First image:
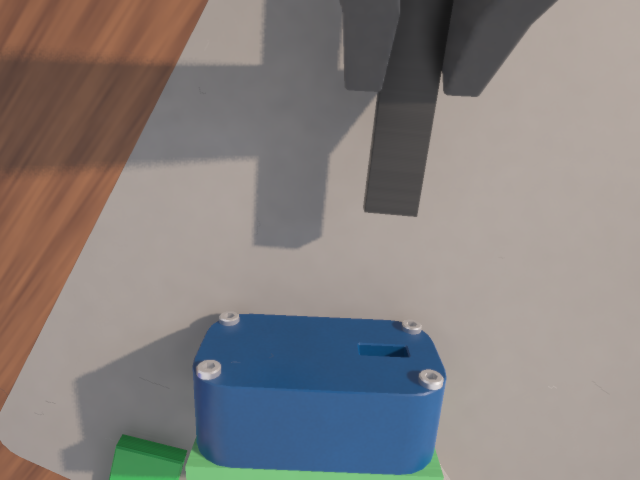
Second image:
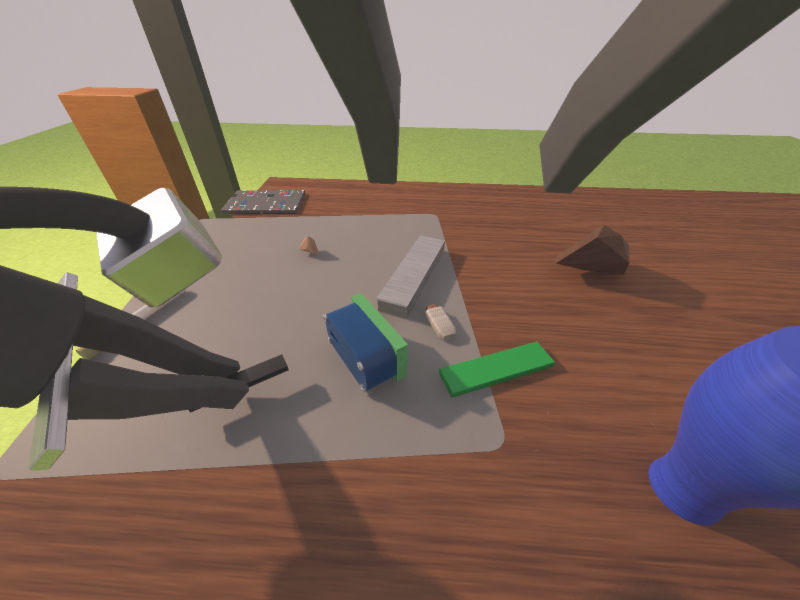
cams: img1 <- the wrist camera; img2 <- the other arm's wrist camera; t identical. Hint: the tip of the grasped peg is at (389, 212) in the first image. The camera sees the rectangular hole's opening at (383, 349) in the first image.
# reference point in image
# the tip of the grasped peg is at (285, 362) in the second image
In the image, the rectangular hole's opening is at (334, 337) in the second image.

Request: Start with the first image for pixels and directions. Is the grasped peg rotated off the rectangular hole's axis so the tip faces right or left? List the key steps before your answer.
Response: Tip at (389, 212)
30 mm back along its center line: (407, 87)
If it were straight, that would be at (402, 87)
The difference has a component of 5.2 px right
At about 4.36 px/mm, that's 5.2 / 4.36 = 1.2 mm
Its rear end leans asin(1.2 / 30) = 2° that way, so its tip points left
=> Left
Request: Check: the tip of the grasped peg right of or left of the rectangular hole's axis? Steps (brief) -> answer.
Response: Tip at (389, 212), rectangular hole at (383, 349)
Gap along the axis ≈ 40.8 mm
Pushed straight in, it lands at (375, 349)
Its miss has a component of 8.4 px left
Scale that way ≈ 3.55 px/mm
Offset = 8.4 / 3.55 = 2.4 mm
=> Left
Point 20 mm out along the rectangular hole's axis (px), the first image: (390, 286)
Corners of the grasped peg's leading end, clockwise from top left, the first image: (362, 207), (413, 211), (417, 217), (364, 212)
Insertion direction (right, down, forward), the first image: [-0.05, 0.94, 0.33]
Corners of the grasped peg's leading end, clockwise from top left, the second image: (282, 353), (287, 366), (289, 370), (283, 358)
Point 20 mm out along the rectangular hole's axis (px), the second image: (310, 348)
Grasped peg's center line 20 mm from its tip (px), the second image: (258, 373)
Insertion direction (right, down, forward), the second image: [0.83, -0.36, 0.42]
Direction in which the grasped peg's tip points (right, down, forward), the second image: [0.85, -0.34, 0.40]
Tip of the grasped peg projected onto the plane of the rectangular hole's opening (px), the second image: (335, 339)
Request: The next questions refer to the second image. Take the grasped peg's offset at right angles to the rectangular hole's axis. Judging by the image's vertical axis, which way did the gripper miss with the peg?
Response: Down
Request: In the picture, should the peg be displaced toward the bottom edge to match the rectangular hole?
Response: No
